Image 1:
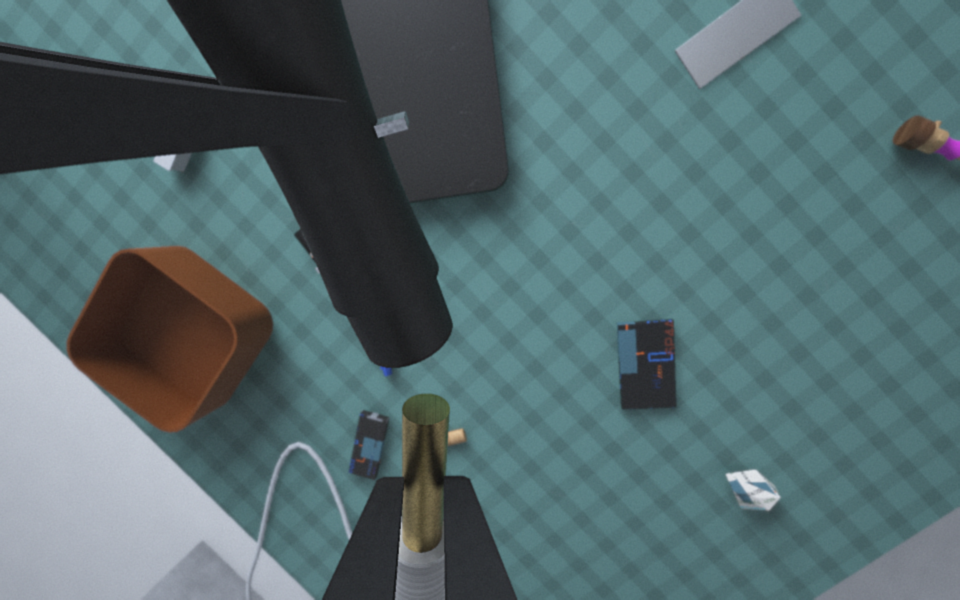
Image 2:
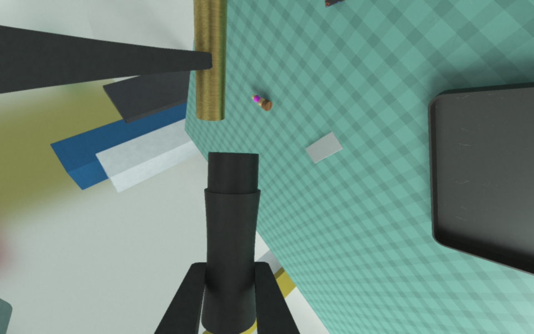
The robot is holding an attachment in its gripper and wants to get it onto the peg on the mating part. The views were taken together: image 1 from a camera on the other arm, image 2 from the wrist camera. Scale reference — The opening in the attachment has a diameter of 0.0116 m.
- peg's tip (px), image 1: x=426, y=408
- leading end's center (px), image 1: x=409, y=336
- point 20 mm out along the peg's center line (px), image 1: x=428, y=331
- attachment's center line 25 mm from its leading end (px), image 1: x=367, y=241
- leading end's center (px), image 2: x=233, y=152
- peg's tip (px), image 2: x=210, y=117
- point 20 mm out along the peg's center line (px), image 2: x=210, y=165
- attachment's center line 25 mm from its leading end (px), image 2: x=232, y=213
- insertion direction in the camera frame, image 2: [0.09, -0.91, -0.40]
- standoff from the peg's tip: 1.4 cm
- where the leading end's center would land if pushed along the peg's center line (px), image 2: x=235, y=119
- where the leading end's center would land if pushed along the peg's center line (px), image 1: x=409, y=385

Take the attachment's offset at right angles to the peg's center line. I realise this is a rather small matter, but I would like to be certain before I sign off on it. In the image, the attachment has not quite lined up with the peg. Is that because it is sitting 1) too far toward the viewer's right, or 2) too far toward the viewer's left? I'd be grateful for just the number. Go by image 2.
1

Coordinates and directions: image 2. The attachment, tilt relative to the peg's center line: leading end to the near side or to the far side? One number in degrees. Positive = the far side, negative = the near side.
21

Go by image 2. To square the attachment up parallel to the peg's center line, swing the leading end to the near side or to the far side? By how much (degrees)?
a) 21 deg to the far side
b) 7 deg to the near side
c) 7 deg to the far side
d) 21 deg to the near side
d

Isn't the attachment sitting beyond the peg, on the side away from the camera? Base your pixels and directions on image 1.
Yes

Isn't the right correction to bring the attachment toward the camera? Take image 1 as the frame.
Yes
